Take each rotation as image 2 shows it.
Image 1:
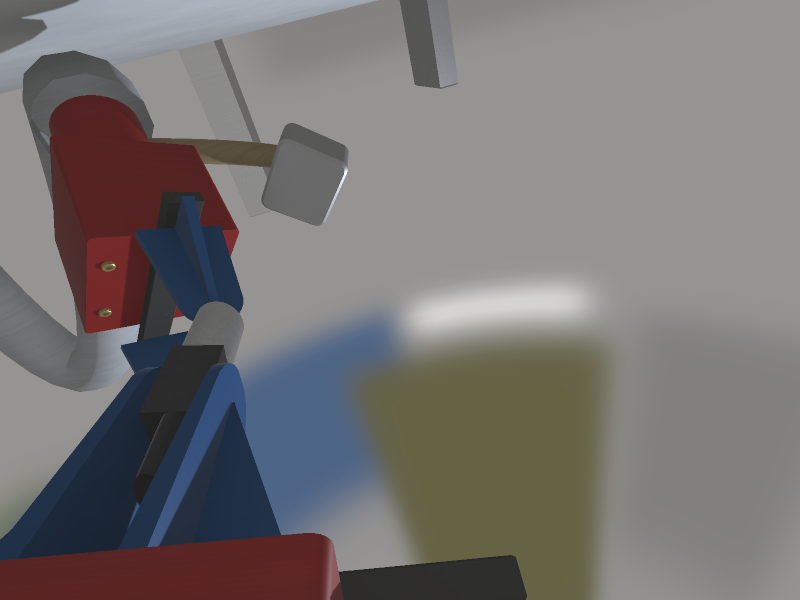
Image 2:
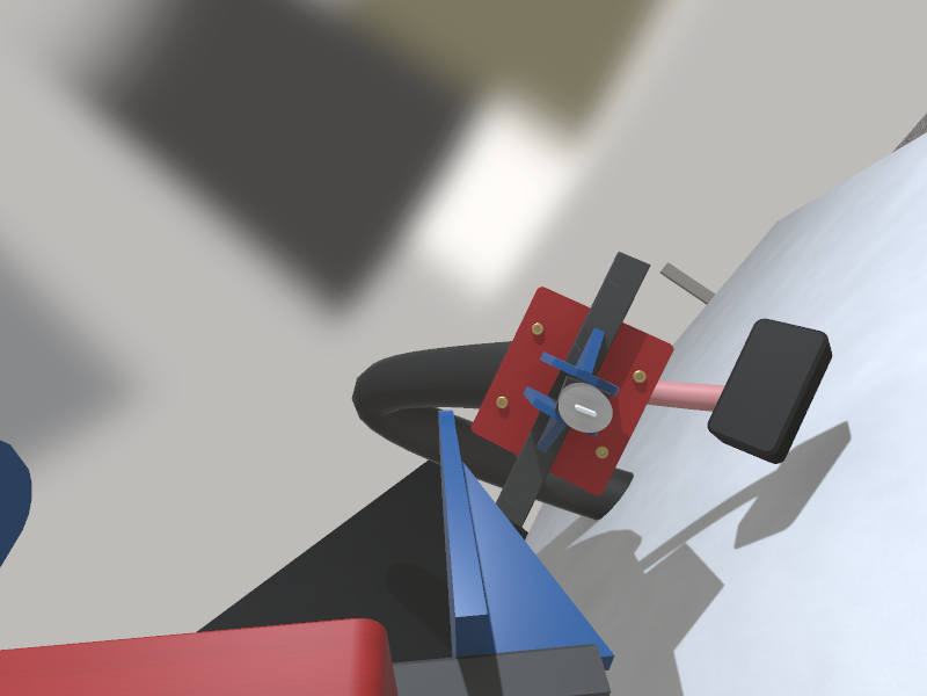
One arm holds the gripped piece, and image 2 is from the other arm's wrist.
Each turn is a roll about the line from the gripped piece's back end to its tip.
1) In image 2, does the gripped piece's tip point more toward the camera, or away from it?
toward

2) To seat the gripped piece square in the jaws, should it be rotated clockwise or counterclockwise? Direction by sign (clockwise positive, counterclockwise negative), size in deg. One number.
5

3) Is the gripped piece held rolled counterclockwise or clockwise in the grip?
counterclockwise
